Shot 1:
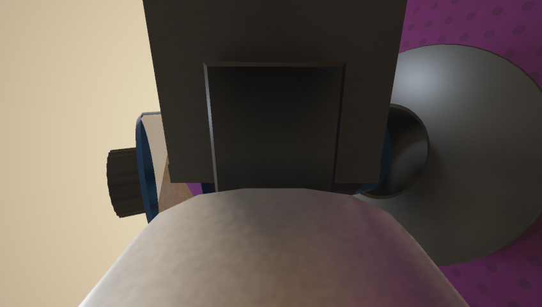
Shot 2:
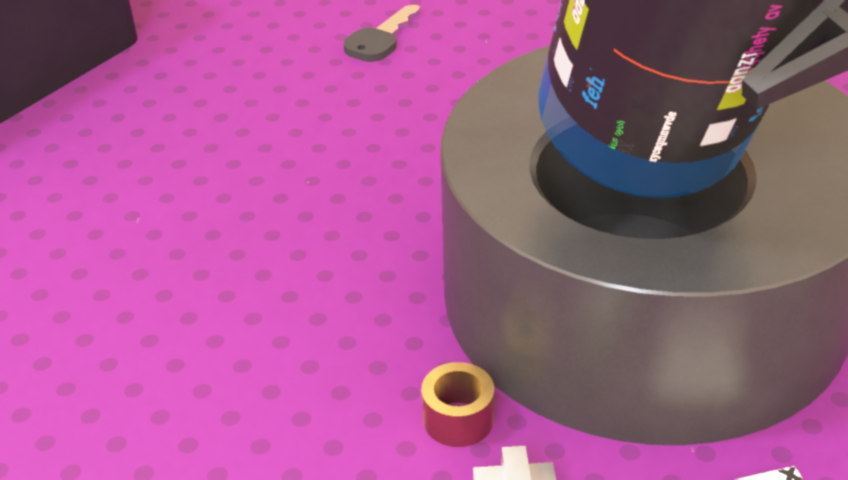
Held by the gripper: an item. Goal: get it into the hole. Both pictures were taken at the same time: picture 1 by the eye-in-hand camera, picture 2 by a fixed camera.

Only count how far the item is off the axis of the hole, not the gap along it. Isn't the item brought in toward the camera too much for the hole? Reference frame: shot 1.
No
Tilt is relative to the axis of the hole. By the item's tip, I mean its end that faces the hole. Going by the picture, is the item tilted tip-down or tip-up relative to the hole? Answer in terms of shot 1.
tip-up
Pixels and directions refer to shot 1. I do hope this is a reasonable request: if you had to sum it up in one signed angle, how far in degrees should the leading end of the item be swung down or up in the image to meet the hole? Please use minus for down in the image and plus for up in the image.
-17°
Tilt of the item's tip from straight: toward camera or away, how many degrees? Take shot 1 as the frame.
Toward, 9°
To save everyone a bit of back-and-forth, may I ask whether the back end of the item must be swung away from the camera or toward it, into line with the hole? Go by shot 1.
Toward
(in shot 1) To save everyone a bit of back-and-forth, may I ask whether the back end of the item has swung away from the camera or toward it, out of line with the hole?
Away
